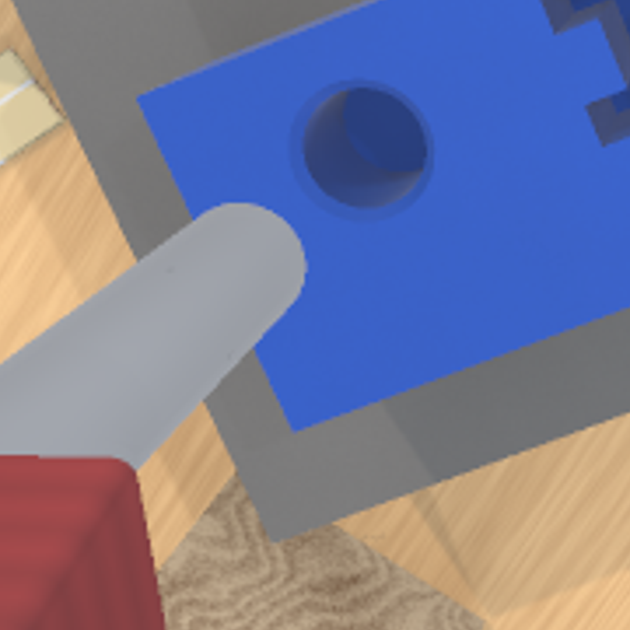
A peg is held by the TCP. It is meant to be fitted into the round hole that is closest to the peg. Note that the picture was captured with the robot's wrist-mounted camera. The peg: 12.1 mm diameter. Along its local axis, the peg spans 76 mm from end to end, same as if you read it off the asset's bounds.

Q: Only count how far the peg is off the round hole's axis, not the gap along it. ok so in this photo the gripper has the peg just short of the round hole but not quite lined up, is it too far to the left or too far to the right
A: too far to the right
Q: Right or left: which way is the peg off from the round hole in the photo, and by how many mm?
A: Right, 0.8 mm
